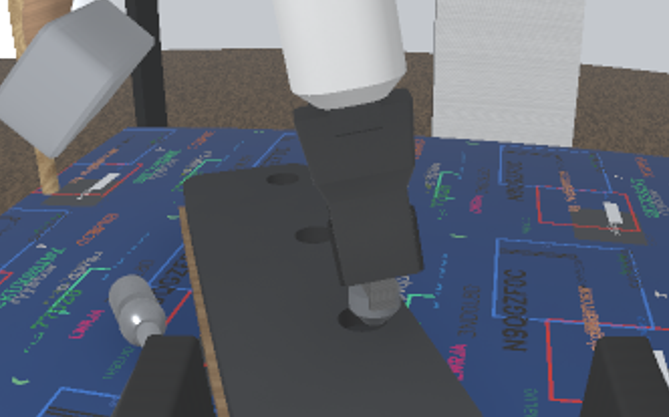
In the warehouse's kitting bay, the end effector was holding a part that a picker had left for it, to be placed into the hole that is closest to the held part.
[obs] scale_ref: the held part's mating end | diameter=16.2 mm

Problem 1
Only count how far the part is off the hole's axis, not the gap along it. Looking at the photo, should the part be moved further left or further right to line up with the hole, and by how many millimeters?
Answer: Further left, 4 mm

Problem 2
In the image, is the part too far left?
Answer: No

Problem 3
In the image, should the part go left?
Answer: Yes
